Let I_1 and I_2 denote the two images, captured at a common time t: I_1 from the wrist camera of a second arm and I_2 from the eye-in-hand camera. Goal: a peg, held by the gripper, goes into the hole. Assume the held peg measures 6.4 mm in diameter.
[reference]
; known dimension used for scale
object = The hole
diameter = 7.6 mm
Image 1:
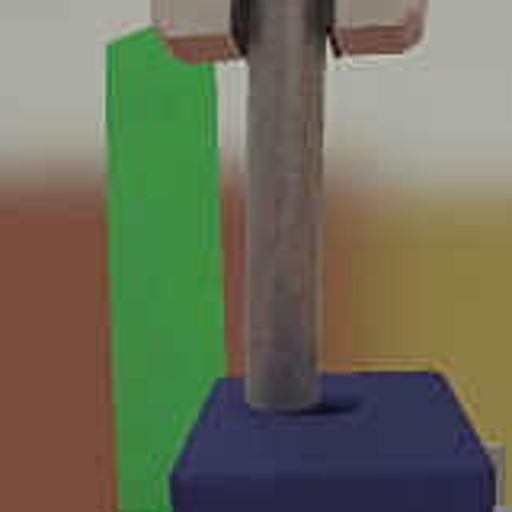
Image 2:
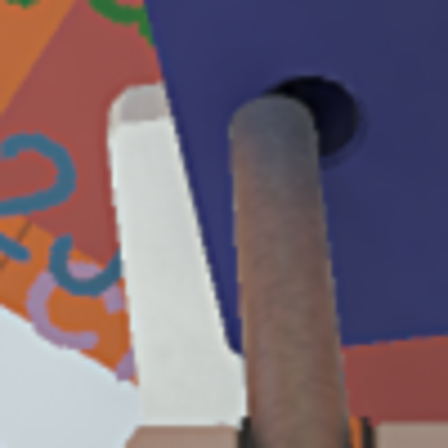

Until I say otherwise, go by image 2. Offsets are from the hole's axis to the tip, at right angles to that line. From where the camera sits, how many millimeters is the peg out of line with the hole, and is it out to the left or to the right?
3 mm, to the left

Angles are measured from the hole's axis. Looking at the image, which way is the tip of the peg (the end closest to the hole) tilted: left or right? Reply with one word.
left

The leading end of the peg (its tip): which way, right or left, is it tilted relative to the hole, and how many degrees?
Left, 4°

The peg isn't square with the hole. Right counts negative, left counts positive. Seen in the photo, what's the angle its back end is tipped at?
-4°

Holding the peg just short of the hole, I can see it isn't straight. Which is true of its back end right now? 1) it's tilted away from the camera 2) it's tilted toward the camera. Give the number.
1
